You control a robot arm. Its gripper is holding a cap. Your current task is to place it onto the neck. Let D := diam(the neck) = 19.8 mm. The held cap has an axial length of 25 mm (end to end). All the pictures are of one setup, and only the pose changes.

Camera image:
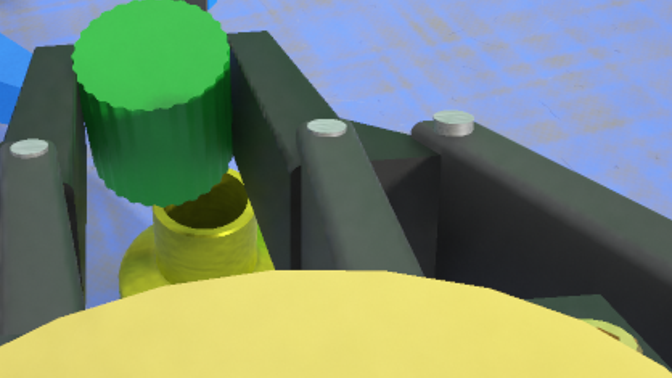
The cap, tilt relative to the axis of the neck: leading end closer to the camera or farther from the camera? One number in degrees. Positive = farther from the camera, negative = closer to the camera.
+10

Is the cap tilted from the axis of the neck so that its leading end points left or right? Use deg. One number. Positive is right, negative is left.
+2

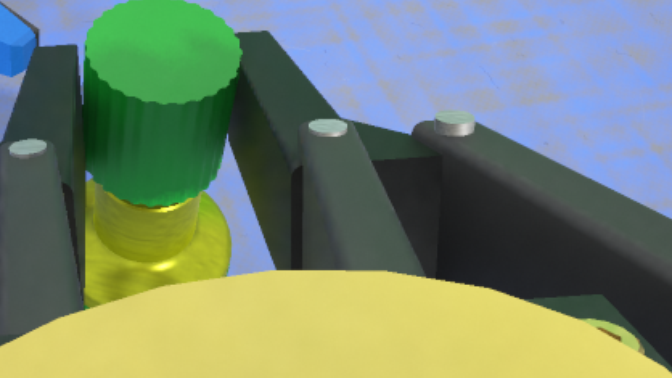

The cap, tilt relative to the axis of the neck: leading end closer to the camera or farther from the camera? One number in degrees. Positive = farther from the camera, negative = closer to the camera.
0

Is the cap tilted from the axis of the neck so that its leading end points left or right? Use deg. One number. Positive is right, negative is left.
0

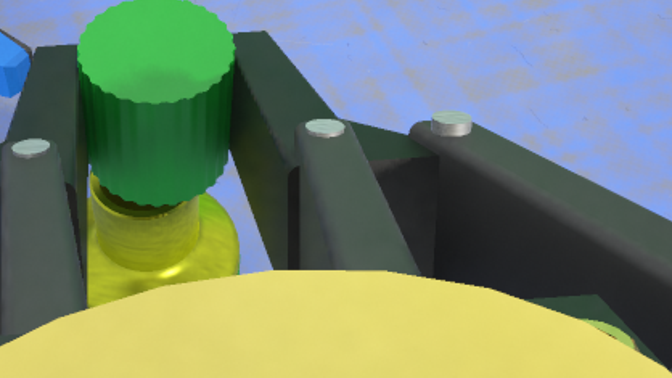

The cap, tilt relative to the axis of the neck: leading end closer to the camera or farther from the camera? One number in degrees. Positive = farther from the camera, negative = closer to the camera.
+1

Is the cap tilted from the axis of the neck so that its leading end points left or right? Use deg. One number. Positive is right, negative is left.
-2

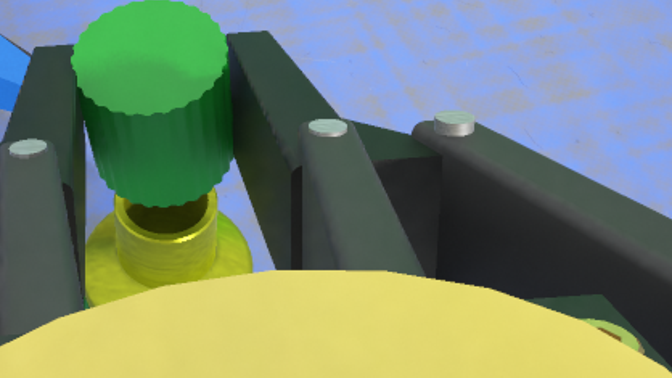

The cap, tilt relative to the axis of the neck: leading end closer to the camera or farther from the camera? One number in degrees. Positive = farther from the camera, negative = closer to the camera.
+4

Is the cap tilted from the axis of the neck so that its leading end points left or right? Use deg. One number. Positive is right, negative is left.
+5

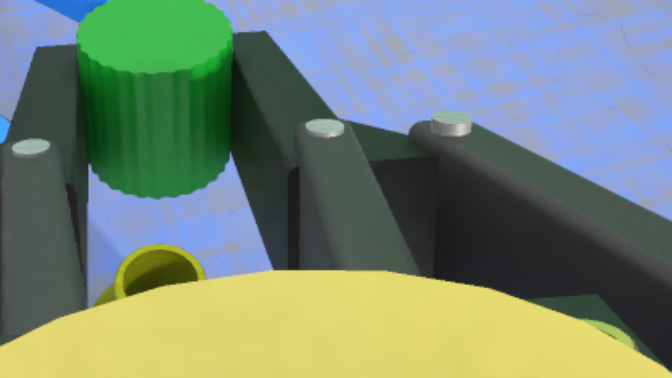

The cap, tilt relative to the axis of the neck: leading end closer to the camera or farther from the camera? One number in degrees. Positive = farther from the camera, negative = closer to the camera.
-10

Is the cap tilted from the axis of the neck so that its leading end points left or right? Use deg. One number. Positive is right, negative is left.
+1

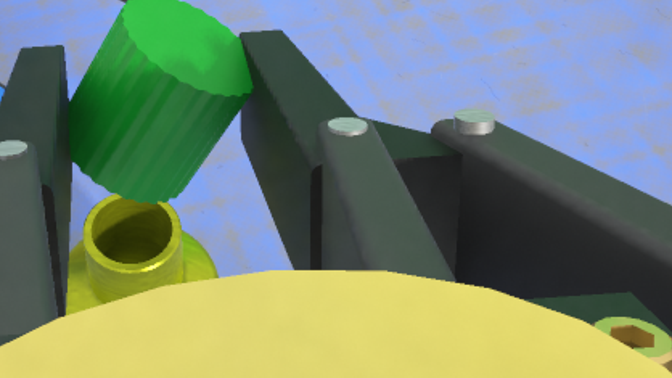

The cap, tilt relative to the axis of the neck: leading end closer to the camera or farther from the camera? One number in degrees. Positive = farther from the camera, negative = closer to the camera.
-8

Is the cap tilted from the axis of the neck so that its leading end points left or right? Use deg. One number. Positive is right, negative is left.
-30

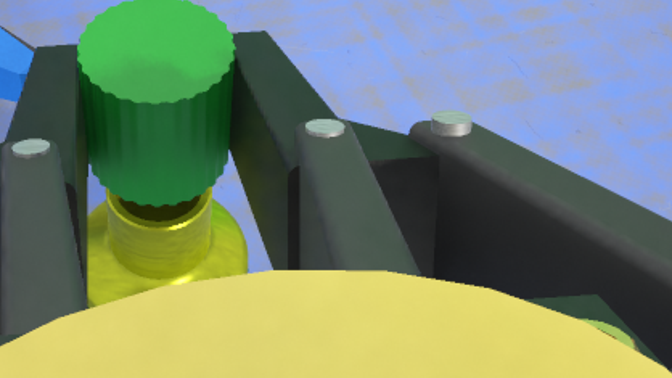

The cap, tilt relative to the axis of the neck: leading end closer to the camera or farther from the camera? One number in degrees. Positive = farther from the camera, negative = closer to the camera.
0

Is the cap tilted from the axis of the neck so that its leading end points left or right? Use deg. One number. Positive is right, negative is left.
0

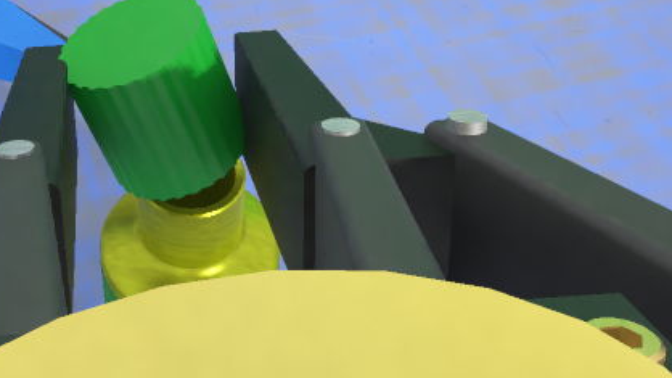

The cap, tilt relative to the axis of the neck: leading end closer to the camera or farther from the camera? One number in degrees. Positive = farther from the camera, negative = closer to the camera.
-8

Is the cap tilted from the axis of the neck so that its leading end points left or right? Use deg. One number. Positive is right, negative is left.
+20
